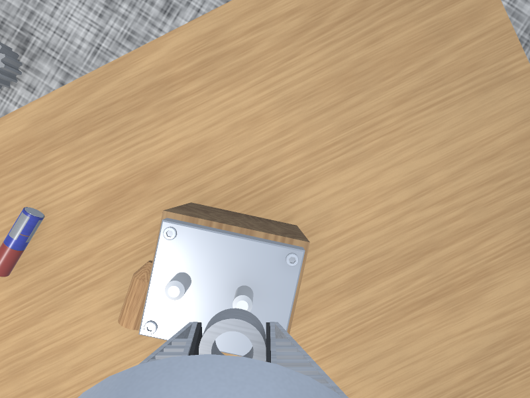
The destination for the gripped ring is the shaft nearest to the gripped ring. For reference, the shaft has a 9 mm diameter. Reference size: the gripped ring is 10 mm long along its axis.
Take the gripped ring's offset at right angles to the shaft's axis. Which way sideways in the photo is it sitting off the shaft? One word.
left
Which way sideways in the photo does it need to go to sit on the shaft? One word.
right
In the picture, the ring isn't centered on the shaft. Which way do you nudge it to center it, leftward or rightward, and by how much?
Rightward, 0.7 mm
